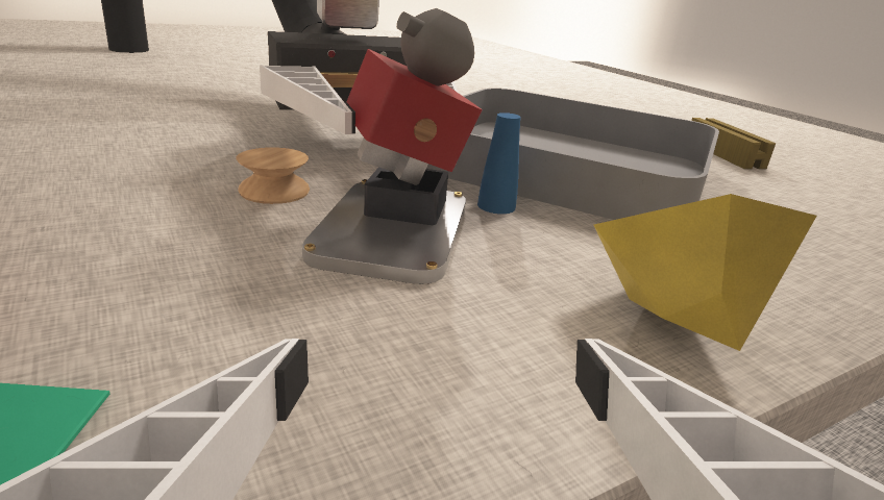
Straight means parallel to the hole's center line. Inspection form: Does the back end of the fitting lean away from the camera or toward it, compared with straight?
The back end leans 4° away from the camera.
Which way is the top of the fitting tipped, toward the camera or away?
away
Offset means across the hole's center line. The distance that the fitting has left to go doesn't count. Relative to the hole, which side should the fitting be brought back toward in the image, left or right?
Right
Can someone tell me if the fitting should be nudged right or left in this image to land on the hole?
It should be nudged right.
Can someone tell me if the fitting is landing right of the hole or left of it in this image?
It's landing left of it.
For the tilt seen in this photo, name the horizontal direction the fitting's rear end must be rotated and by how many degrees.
Left, 21°
